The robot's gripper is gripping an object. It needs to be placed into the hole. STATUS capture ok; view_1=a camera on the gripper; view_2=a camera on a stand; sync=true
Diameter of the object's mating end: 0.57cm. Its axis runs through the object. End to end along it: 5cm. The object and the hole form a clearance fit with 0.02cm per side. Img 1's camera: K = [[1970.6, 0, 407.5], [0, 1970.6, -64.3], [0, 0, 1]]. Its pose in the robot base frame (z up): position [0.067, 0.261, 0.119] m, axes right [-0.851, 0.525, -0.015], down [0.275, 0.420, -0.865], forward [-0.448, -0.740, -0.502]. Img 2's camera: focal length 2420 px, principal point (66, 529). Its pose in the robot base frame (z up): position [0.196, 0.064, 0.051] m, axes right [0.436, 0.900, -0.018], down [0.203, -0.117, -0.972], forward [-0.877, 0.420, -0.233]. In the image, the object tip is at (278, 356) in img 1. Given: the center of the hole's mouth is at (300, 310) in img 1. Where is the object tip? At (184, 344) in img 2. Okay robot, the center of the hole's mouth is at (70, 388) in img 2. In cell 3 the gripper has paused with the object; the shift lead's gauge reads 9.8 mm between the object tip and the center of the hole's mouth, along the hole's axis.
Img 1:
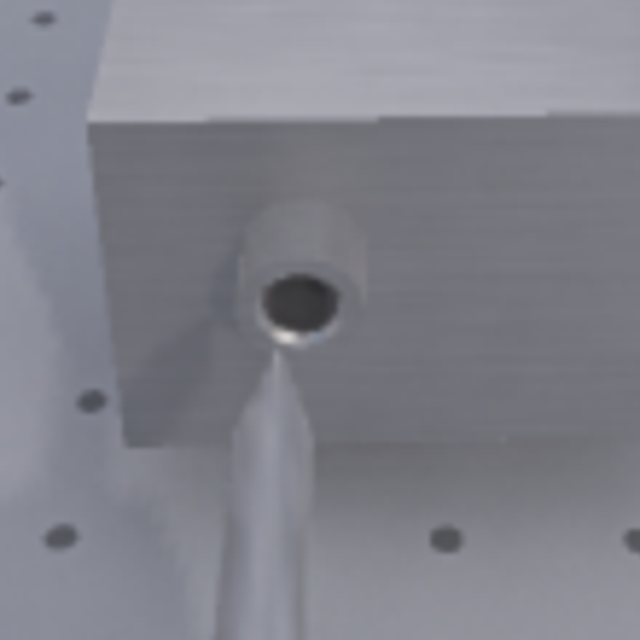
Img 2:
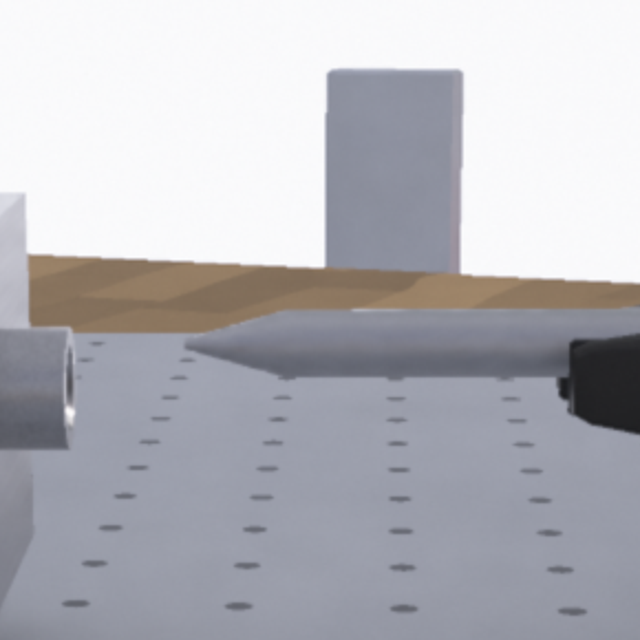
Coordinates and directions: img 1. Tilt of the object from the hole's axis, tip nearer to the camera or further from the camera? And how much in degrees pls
0 deg
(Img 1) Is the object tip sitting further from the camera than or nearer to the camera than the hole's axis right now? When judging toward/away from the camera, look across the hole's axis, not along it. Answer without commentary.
Nearer
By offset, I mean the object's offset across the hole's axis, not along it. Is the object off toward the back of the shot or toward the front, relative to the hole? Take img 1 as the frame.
Toward the front
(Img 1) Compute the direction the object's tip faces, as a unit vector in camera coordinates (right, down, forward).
[-0.01, -0.50, 0.87]
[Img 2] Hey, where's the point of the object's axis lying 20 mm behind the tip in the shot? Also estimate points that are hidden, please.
(422, 343)
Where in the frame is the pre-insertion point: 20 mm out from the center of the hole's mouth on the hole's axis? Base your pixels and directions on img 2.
(304, 388)
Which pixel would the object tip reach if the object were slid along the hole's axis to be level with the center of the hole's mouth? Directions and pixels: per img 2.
(68, 344)
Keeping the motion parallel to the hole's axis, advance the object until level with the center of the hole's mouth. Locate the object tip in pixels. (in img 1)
(284, 271)
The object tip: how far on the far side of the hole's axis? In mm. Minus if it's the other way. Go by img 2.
-1.7
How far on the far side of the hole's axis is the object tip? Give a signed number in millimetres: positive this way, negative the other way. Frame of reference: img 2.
-1.7
